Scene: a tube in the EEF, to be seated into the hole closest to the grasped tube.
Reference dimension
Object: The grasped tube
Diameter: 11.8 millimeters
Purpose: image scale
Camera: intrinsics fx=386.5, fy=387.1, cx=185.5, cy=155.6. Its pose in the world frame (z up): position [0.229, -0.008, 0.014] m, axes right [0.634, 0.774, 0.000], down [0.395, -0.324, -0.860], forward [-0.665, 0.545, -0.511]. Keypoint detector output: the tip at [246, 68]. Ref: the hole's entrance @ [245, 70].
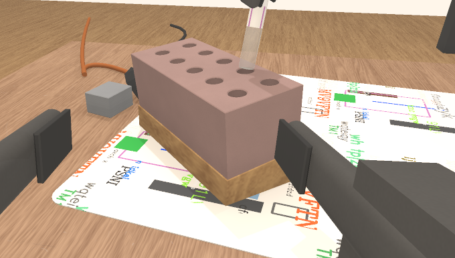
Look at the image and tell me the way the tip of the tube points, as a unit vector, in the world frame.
[0.04, -0.22, -0.97]

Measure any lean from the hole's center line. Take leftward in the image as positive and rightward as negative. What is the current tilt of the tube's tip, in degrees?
12°

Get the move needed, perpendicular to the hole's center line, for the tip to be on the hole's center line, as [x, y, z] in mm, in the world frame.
[-0.8, -0.1, 0.0]

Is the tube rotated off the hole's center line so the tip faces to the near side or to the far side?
near side

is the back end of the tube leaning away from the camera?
yes

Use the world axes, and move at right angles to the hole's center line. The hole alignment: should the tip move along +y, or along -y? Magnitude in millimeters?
0.1 mm -y
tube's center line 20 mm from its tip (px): [251, 41]
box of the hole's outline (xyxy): [236, 67, 253, 73]
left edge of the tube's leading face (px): [239, 67]
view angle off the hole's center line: 68°
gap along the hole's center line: 1.9 mm
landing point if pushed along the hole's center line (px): [246, 70]
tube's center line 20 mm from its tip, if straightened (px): [246, 42]
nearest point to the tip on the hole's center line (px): [245, 68]
